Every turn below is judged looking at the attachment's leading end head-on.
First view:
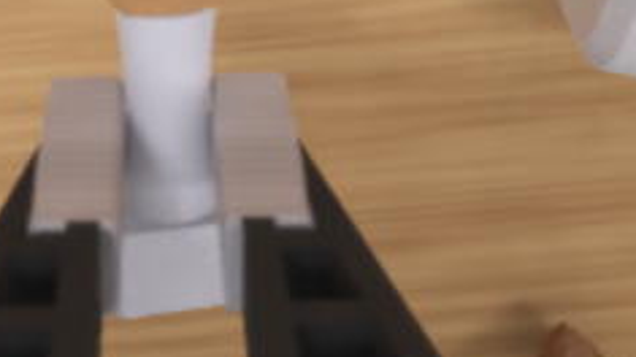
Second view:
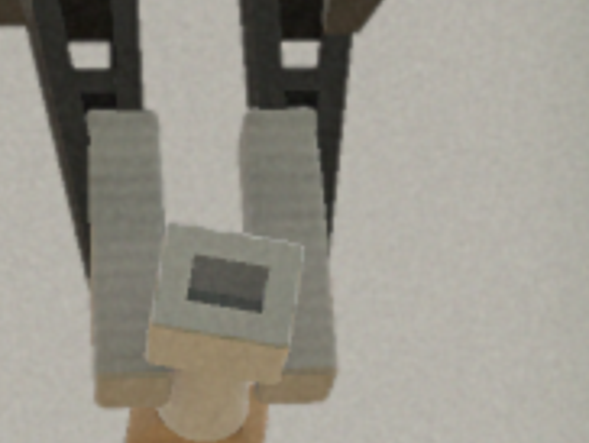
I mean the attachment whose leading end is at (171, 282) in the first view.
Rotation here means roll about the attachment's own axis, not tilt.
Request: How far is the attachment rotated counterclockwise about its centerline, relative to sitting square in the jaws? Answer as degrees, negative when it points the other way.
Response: -12
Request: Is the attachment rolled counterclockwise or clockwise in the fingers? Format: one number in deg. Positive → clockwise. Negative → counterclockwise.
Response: 12
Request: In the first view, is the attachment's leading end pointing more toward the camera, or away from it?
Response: Away
